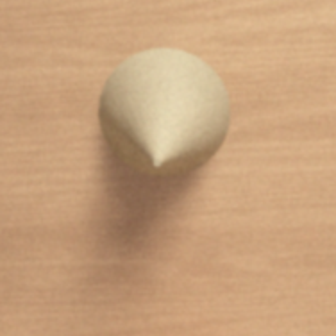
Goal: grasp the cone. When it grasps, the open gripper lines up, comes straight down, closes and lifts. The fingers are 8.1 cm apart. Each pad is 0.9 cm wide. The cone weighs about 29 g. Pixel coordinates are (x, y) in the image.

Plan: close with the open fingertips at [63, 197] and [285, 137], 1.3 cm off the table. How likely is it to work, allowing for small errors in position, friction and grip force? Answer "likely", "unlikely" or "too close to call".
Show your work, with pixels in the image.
Way in: clear.
The fingers overlap it by 1.5 cm from their tips.
They meet a corner or a slope.
That's too steep for friction to hold.
Answer: unlikely
